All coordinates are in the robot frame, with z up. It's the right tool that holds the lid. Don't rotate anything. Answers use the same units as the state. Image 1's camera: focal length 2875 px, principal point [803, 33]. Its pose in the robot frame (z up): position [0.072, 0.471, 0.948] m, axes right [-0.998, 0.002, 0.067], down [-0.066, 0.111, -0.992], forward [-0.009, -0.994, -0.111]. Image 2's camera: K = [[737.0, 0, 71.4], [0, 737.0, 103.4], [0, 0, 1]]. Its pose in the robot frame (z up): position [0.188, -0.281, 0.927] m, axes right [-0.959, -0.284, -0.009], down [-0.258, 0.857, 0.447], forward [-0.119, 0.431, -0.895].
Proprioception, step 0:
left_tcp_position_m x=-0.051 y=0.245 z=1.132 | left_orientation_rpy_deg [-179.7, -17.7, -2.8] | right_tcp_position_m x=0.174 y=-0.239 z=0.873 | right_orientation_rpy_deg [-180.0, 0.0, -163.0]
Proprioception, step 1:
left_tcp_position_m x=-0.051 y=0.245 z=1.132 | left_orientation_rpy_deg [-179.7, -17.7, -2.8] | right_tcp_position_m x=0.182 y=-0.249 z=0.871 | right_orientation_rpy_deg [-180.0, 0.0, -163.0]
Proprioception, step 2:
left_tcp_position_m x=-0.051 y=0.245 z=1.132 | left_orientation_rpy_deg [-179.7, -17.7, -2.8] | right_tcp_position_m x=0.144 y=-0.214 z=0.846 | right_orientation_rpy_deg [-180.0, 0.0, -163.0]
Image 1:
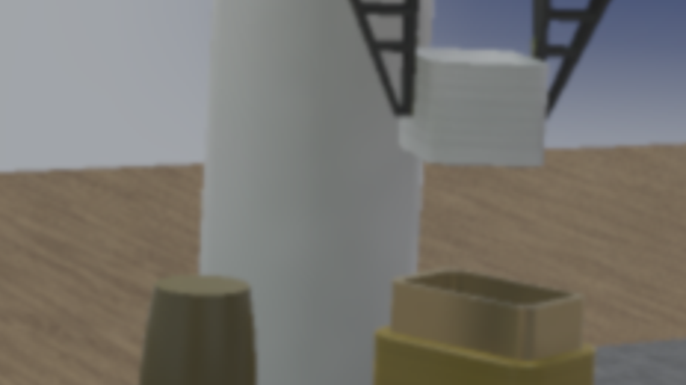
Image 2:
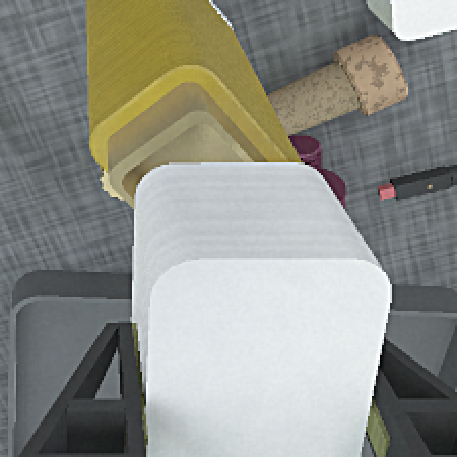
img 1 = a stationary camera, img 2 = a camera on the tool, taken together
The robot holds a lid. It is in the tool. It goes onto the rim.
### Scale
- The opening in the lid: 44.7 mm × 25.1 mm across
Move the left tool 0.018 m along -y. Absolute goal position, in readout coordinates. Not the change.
x=-0.051 y=0.227 z=1.132

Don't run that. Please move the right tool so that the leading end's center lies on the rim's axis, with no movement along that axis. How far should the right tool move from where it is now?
x=-0.007 y=0.004 z=0.000
